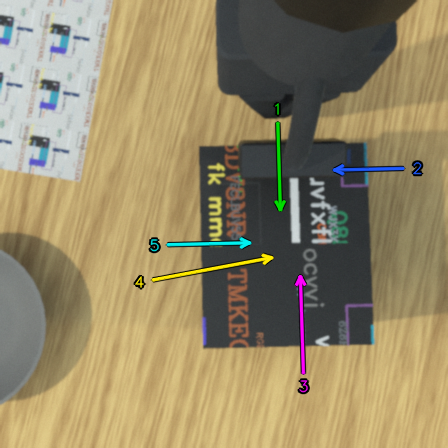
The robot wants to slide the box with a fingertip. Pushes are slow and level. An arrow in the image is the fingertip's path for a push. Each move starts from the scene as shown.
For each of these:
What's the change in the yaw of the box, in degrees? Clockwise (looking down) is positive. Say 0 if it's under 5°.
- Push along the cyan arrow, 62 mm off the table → 0
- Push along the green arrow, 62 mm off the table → 0
